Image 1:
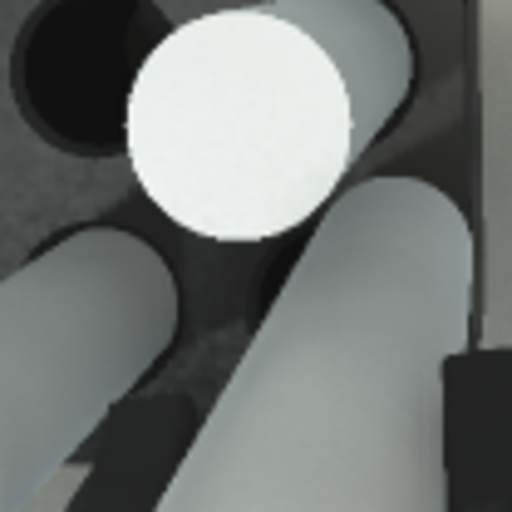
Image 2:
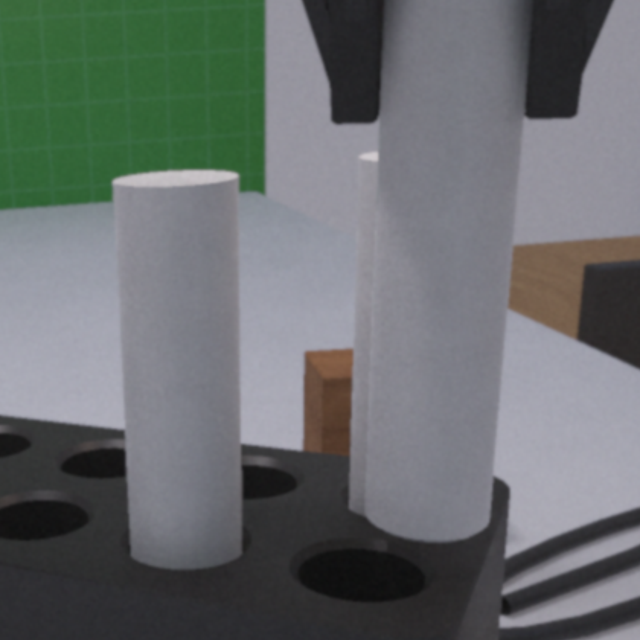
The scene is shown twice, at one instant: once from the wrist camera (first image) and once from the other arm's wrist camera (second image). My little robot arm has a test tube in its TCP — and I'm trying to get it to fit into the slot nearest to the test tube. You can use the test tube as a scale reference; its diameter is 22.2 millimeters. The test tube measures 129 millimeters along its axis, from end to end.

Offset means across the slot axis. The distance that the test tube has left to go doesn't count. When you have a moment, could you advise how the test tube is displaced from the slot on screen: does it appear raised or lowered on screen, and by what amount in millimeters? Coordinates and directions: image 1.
Raised, 10 mm
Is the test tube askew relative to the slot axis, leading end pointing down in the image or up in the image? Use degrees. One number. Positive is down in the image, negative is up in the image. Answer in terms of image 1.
-2
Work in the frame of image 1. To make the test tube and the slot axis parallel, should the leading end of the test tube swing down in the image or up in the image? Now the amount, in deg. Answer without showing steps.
2° down
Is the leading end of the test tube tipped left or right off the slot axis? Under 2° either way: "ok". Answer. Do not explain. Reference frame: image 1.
ok
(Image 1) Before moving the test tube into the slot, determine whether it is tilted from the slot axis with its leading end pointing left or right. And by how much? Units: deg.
1° left
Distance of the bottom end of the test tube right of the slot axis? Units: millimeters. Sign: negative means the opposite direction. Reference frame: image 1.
9
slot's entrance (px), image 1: (335, 309)
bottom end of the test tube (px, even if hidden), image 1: (394, 254)
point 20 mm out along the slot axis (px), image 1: (315, 347)
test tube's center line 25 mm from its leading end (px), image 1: (379, 303)
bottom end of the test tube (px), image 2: (425, 517)
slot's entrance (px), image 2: (361, 568)
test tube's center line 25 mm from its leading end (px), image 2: (433, 391)
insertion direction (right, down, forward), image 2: [0.06, 0.94, 0.34]
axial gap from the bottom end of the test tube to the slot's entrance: 8 mm
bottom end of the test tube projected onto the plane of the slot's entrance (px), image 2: (423, 555)
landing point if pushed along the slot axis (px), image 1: (399, 243)
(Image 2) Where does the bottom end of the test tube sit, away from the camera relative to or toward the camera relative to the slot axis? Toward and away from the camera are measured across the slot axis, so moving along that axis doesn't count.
away
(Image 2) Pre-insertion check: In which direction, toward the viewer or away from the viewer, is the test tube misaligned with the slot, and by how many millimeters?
Away from the viewer, 7 mm
